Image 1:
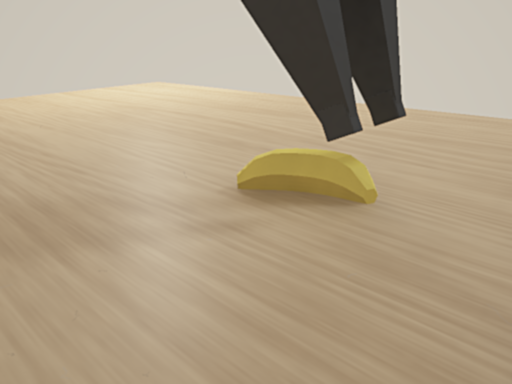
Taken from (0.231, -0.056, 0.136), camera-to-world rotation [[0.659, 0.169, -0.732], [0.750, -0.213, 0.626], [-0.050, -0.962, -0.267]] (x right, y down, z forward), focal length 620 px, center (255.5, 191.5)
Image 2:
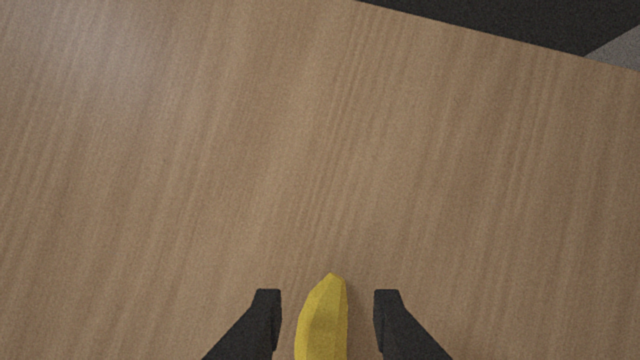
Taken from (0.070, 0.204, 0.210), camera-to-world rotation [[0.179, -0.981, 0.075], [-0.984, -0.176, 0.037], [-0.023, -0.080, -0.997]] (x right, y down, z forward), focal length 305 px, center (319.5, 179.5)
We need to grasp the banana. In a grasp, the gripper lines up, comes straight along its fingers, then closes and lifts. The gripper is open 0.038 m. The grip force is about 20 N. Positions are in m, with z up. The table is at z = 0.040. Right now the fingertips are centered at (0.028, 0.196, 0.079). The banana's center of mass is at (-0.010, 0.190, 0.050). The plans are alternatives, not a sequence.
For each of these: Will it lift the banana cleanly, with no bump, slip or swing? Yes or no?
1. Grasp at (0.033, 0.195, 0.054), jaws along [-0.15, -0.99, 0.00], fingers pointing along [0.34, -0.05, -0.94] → No
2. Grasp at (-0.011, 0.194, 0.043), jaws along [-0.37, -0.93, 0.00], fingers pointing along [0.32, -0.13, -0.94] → No
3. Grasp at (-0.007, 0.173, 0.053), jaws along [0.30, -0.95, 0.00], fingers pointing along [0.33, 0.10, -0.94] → No
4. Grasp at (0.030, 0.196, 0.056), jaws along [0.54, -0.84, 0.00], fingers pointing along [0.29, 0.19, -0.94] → No
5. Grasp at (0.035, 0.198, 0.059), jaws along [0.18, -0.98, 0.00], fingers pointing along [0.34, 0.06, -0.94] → No
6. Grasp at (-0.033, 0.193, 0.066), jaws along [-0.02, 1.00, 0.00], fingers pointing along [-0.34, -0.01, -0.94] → No
